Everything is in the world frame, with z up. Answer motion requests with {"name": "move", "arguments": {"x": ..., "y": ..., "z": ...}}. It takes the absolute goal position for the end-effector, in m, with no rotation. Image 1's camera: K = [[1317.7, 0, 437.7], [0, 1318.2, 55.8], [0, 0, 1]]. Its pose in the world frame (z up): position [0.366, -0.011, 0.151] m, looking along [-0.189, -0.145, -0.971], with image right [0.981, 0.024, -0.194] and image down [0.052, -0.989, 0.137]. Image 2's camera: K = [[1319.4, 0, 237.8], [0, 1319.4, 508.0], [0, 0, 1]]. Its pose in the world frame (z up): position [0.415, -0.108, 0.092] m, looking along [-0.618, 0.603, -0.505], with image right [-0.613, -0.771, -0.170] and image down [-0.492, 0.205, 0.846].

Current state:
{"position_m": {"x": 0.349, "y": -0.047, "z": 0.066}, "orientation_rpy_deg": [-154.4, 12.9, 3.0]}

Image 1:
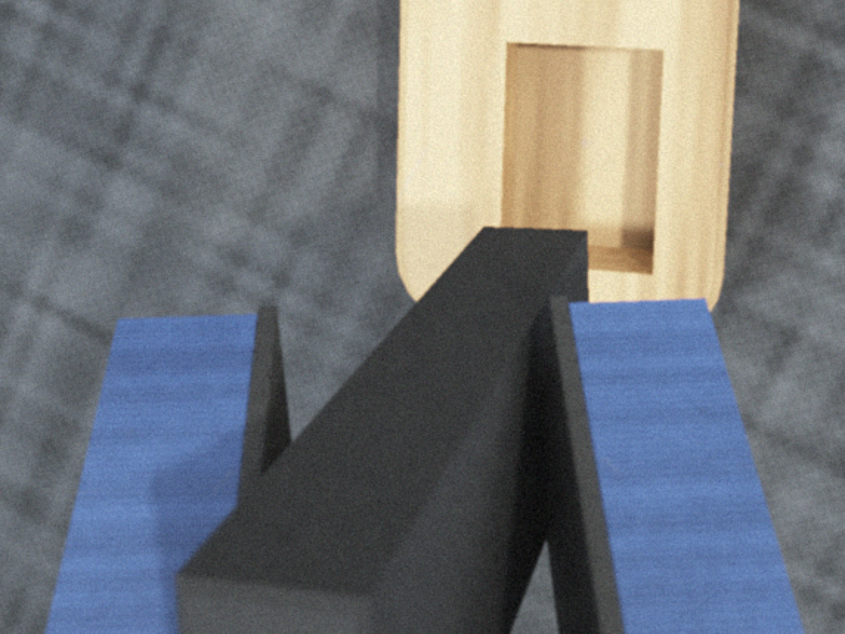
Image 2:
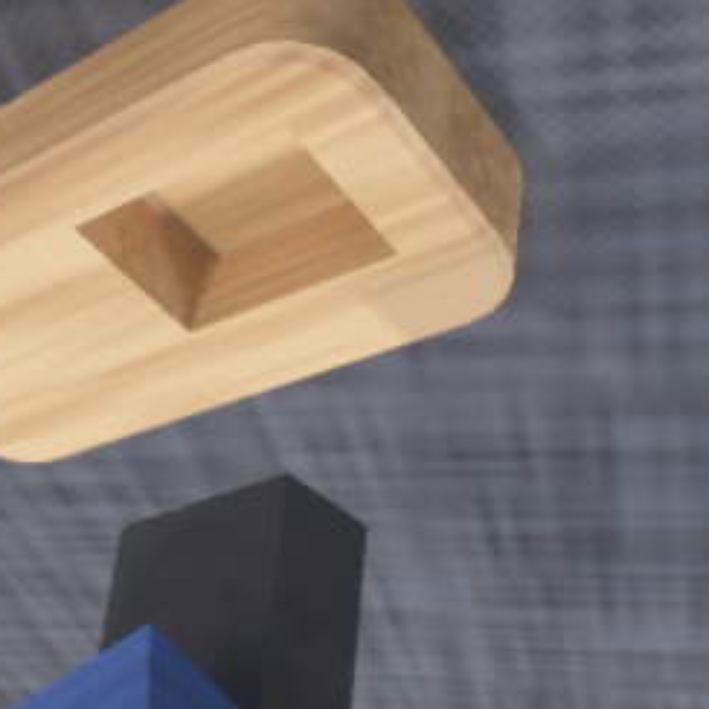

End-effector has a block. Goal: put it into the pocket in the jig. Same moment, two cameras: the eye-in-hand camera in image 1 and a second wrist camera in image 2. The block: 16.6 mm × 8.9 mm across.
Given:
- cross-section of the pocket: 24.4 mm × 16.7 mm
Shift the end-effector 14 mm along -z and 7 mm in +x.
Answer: {"name": "move", "arguments": {"x": 0.356, "y": -0.047, "z": 0.052}}

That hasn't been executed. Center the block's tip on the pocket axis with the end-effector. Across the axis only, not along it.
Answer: {"name": "move", "arguments": {"x": 0.349, "y": -0.040, "z": 0.066}}
